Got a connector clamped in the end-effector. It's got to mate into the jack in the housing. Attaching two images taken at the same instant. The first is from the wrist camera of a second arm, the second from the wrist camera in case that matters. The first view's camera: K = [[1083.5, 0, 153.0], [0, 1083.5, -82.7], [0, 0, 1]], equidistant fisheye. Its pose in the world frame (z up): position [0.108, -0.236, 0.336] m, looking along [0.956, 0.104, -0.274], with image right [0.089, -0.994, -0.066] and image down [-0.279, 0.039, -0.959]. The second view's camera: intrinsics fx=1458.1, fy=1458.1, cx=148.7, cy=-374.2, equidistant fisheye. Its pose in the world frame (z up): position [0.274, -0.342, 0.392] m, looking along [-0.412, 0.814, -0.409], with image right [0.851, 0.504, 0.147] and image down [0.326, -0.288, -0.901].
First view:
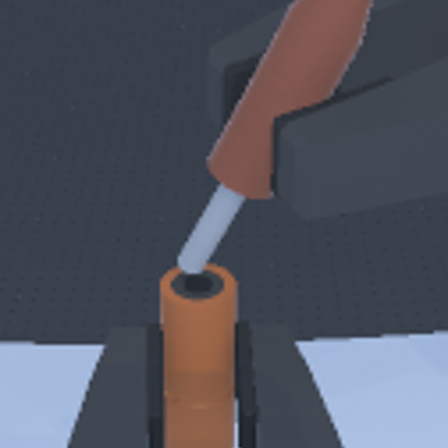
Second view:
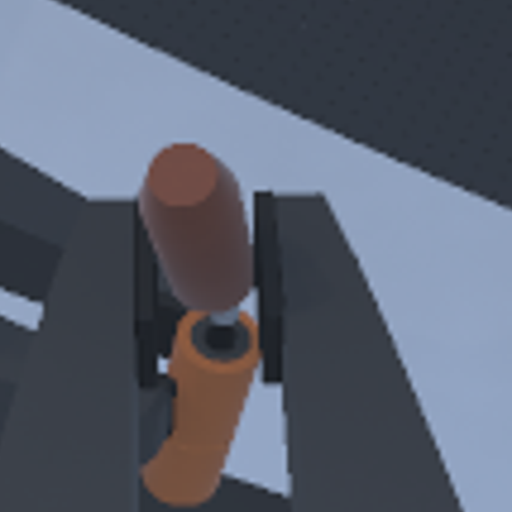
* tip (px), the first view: [187, 268]
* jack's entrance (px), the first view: [197, 284]
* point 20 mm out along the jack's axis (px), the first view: [196, 168]
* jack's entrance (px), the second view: [220, 337]
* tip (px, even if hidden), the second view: [225, 312]
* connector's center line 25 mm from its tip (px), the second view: [207, 254]
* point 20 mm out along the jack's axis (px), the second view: [248, 242]
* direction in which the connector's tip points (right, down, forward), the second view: [0.13, 0.67, 0.73]
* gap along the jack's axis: 3.5 mm
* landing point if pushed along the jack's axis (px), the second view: [220, 328]
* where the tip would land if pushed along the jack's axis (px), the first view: [188, 287]
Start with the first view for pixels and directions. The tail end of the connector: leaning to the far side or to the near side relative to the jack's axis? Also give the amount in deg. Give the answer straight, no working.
4° to the near side
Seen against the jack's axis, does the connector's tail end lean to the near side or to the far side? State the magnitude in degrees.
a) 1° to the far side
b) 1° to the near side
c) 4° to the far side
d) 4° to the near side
d
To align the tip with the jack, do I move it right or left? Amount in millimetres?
1.5 mm right
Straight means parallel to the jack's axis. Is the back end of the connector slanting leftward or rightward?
It slants rightward.
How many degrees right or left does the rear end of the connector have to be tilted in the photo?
25° left.
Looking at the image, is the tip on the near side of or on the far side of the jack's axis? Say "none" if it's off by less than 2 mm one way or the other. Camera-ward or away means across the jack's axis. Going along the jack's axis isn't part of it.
none
